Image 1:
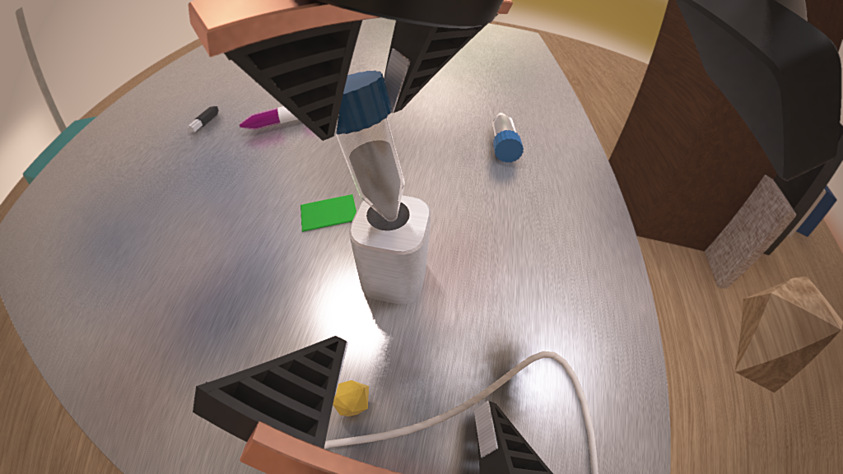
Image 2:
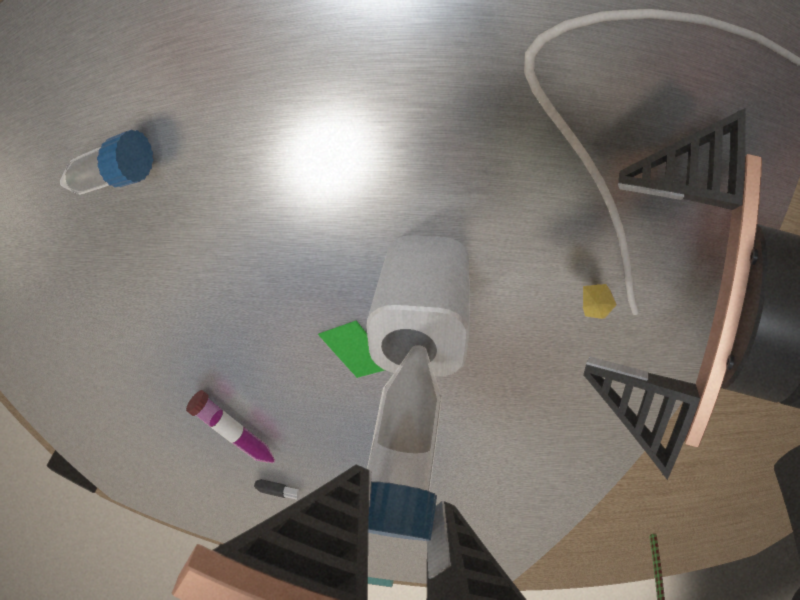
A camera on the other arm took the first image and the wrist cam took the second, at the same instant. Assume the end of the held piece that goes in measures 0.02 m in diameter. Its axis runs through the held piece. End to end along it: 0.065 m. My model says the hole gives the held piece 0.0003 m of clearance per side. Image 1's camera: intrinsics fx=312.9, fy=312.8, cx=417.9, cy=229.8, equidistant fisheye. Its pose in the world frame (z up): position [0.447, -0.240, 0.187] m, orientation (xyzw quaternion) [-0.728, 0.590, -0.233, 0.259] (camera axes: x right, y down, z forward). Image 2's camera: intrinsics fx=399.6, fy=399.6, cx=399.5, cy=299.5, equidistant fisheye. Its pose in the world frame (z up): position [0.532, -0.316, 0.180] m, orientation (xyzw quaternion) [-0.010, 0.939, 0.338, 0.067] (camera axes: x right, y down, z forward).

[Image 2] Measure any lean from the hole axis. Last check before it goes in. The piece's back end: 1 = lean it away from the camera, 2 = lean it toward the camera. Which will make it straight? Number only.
2
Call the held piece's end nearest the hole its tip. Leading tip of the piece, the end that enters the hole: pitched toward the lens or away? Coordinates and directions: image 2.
Toward the lens
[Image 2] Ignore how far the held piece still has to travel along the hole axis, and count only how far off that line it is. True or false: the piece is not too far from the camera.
True
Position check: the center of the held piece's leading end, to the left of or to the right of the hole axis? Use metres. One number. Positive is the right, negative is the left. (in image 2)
+0.004
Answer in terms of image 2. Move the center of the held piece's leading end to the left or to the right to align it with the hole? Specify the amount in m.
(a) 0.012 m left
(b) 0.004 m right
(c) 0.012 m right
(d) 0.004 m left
d
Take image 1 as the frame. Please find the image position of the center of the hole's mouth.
[388, 214]
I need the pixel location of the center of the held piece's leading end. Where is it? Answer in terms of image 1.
[391, 217]
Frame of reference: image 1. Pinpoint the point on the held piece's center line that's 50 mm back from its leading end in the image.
[359, 119]
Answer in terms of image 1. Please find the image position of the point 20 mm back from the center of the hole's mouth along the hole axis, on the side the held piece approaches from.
[386, 182]
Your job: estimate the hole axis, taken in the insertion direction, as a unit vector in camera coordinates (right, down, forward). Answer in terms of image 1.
[-0.03, 0.65, 0.76]
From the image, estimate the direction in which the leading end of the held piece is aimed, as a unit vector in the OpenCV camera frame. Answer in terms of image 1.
[0.19, 0.70, 0.69]
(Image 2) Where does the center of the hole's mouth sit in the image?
[408, 349]
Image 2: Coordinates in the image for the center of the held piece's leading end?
[419, 348]
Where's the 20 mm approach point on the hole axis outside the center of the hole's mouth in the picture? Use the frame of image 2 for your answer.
[401, 392]
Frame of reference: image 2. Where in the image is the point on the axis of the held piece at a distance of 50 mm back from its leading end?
[396, 488]
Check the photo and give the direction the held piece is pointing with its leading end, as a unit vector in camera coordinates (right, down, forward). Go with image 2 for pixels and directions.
[0.16, -0.79, 0.59]
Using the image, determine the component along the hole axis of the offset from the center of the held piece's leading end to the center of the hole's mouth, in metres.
0.002 m
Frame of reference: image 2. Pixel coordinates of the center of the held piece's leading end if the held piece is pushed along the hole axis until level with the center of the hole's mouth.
[419, 344]
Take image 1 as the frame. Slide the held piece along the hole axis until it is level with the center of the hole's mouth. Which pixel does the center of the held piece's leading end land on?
[392, 221]
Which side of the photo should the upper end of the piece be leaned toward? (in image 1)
The right.
